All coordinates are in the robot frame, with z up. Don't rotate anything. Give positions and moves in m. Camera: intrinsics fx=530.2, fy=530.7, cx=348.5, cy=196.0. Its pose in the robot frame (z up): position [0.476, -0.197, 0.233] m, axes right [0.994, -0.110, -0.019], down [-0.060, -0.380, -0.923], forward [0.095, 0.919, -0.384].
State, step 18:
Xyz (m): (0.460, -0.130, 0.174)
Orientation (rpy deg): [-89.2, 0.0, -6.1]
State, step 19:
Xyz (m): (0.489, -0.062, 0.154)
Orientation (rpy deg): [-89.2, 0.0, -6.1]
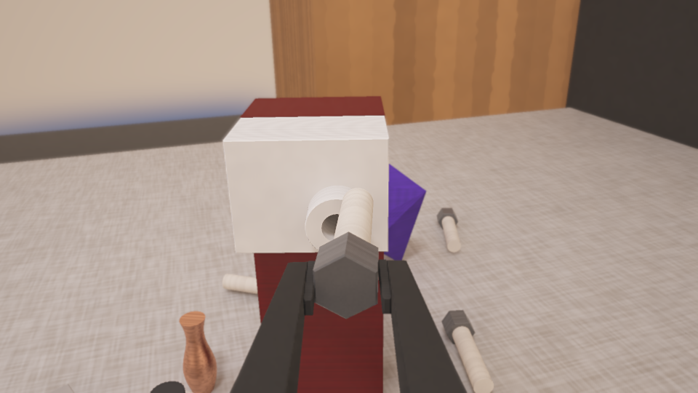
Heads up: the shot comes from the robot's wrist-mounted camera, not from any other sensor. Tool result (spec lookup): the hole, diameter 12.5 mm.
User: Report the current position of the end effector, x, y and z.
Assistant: (0.489, -0.062, 0.154)
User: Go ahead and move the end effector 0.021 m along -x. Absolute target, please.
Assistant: (0.468, -0.062, 0.154)
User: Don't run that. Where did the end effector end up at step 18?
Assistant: (0.460, -0.130, 0.174)
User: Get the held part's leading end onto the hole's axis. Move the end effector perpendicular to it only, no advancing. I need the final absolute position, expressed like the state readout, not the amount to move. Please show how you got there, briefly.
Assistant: Now at (0.489, -0.062, 0.154)
Move by (-0.008, 0.001, -0.012)
x: 0.489 - 0.008 = 0.481
y: -0.062 + 0.001 = -0.061
z: 0.154 - 0.012 = 0.142
Answer: (0.481, -0.061, 0.142)
